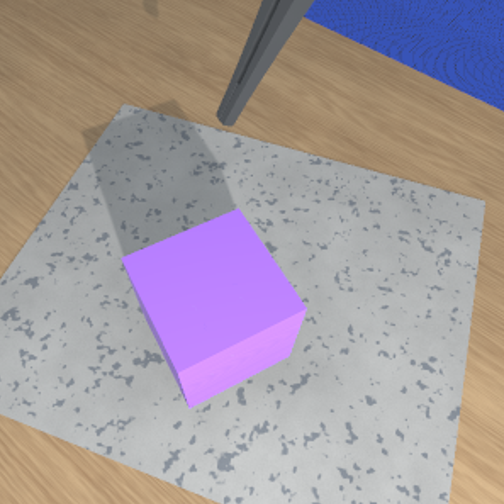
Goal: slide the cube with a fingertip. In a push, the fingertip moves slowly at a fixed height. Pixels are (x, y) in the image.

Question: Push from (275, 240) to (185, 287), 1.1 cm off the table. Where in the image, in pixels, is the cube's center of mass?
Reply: (213, 312)

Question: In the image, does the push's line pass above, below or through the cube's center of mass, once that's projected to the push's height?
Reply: Above it

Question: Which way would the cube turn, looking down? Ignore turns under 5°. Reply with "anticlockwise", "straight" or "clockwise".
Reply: anticlockwise
